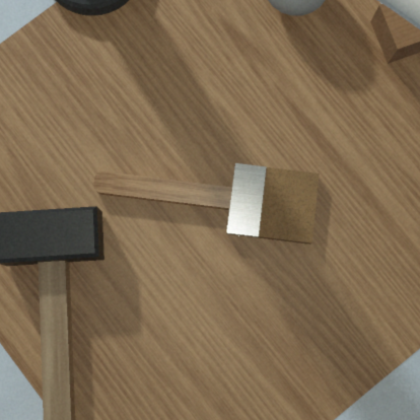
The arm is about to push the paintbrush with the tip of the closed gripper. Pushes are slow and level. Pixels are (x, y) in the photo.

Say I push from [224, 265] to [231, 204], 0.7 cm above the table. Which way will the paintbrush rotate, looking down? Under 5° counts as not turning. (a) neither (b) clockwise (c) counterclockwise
a
